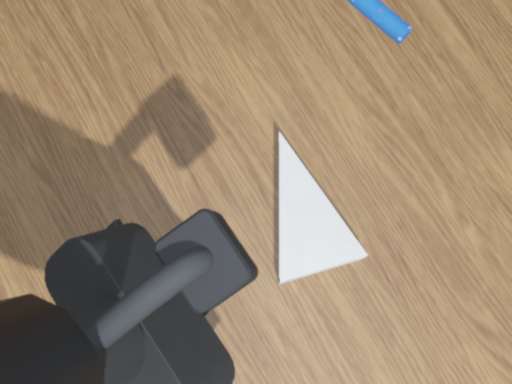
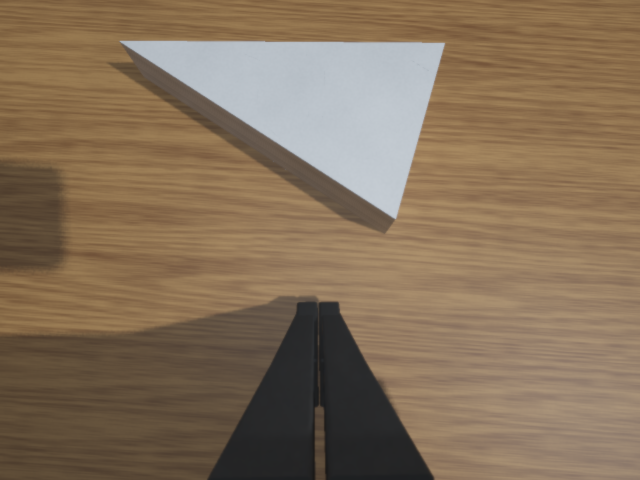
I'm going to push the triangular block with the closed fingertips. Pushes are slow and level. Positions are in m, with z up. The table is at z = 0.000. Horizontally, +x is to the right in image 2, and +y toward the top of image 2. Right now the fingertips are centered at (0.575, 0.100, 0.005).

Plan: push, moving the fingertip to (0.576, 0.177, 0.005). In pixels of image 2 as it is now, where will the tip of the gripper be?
(320, 104)

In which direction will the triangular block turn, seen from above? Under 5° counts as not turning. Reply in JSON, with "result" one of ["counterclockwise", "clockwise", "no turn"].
{"result": "counterclockwise"}

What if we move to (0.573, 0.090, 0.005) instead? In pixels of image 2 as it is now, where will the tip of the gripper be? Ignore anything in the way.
(311, 354)

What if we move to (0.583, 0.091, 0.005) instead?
(344, 350)
